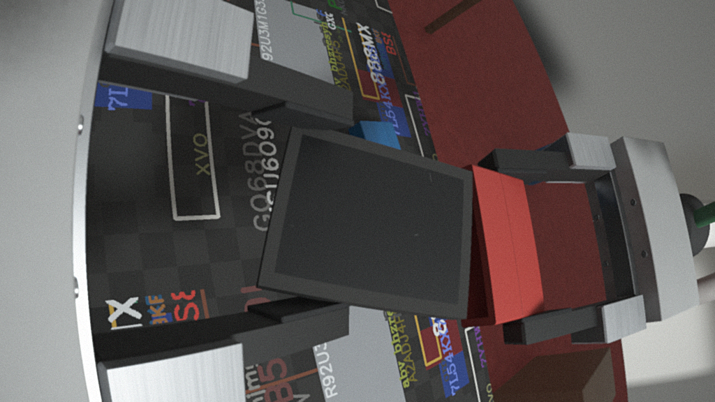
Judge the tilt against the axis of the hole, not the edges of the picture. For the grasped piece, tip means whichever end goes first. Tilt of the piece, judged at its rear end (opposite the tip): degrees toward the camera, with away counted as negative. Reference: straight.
-21°
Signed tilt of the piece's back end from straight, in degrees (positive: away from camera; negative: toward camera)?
+21°
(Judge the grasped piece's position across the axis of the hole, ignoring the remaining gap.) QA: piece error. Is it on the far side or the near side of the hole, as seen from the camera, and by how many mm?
Near side, 4 mm
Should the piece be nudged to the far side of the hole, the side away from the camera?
Yes
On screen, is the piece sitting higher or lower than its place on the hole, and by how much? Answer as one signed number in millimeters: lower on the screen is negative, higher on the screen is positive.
+1 mm
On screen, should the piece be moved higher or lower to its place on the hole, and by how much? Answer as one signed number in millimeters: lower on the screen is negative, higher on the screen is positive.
-1 mm
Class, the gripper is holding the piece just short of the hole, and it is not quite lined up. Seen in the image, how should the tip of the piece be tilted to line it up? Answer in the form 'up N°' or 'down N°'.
up 8°
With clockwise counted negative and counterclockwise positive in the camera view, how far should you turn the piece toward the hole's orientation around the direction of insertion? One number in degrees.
+2°
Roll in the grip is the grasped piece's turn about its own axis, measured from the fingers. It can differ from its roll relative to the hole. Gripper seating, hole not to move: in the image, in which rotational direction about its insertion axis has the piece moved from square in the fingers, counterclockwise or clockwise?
Counterclockwise
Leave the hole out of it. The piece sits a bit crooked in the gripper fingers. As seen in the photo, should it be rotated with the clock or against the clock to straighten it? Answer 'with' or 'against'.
with
